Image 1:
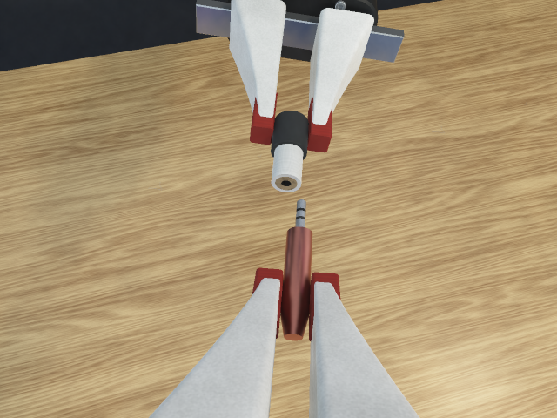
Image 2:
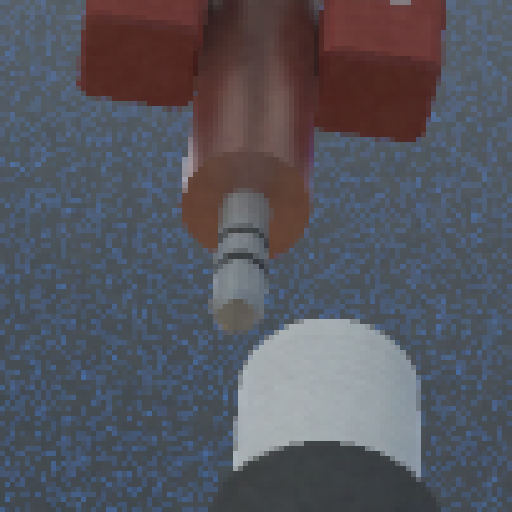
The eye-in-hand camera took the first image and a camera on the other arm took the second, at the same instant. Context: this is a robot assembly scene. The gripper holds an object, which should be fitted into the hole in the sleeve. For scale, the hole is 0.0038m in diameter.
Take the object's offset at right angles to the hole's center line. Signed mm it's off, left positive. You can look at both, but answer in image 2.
6.3 mm
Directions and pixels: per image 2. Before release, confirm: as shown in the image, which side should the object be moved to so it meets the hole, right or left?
Right
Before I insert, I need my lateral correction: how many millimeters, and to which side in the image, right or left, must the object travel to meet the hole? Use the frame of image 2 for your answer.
6.3 mm, right
